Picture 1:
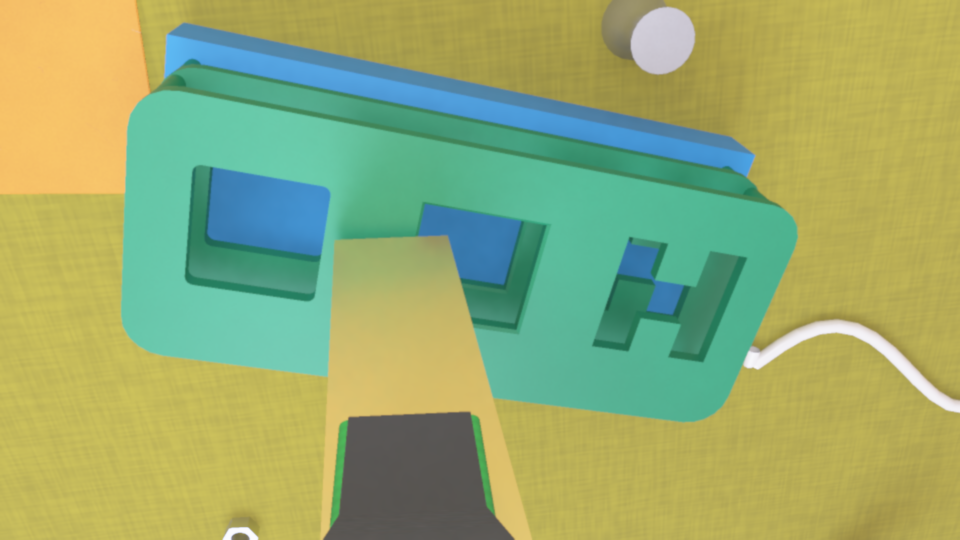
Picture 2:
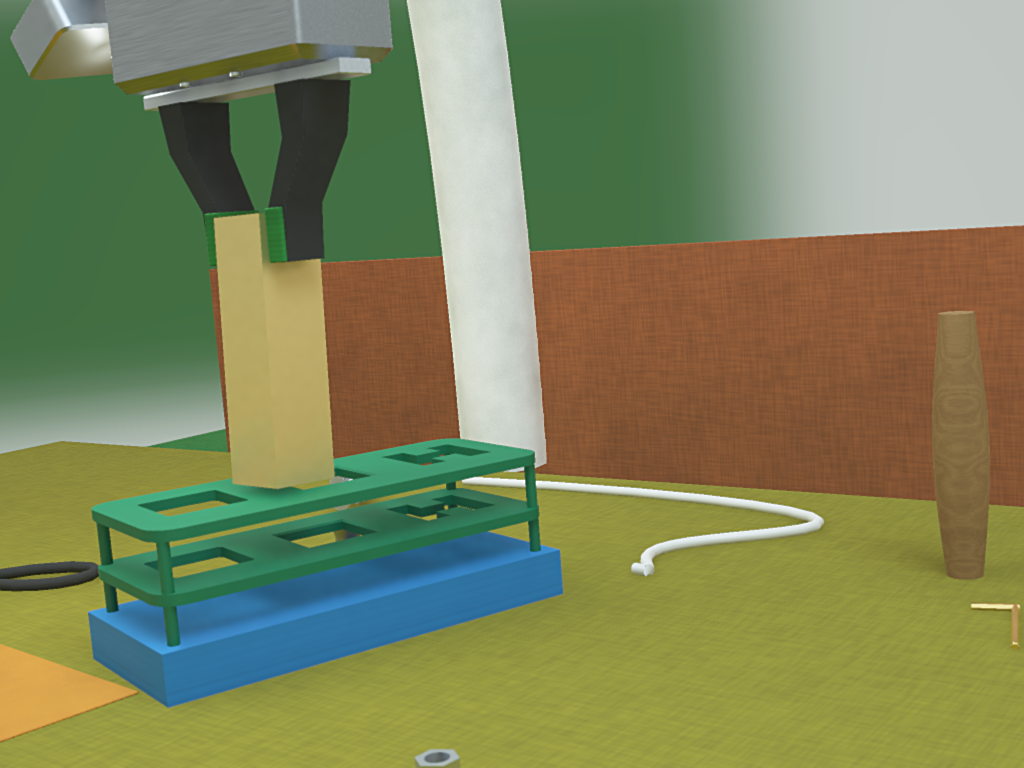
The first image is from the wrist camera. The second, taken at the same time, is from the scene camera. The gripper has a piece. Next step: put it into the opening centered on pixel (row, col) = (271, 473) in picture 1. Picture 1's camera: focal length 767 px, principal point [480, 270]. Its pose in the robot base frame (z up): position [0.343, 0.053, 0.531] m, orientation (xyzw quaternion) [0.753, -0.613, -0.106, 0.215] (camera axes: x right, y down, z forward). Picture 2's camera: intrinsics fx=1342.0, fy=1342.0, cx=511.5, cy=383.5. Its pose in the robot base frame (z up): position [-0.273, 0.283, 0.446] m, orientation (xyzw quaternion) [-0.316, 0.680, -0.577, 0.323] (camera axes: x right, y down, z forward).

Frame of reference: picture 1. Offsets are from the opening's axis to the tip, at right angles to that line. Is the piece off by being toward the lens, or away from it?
Away from the lens, 0.7 mm.
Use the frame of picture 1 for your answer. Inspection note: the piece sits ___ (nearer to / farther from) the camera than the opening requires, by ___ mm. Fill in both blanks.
Farther from, 0.7 mm
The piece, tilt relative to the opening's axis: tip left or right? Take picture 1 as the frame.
left
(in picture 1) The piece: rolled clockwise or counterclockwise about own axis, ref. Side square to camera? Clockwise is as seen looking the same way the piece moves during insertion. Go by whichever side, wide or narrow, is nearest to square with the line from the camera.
clockwise
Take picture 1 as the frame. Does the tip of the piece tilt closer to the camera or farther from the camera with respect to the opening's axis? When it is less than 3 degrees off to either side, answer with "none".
none
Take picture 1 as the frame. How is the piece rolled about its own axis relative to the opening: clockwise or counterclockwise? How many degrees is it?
12 degrees counterclockwise
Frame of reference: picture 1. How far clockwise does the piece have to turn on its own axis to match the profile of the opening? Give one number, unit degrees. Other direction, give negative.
12
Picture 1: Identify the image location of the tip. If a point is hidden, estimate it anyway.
[393, 287]
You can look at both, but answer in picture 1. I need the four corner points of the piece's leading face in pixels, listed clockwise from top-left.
[334, 240], [447, 235], [447, 331], [341, 337]
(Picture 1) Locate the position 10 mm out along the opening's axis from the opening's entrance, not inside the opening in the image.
[476, 288]
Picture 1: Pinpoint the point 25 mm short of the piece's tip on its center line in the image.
[398, 333]
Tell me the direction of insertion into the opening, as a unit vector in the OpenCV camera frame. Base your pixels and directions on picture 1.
[-0.10, -0.45, 0.89]
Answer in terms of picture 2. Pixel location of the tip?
[283, 480]
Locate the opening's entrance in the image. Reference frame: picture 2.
[321, 477]
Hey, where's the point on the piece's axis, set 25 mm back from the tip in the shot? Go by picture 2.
[279, 422]
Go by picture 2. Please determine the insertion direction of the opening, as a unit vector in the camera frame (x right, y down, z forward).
[0.07, 0.99, 0.13]
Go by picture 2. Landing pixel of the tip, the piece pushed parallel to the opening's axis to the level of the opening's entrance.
[284, 487]
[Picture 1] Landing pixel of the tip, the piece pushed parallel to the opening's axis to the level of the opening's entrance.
[393, 282]
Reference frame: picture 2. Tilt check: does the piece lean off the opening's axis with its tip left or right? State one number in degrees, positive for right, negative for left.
-2
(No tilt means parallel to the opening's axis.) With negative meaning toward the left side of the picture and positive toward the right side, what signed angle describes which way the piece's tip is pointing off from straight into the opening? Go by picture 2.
-2°
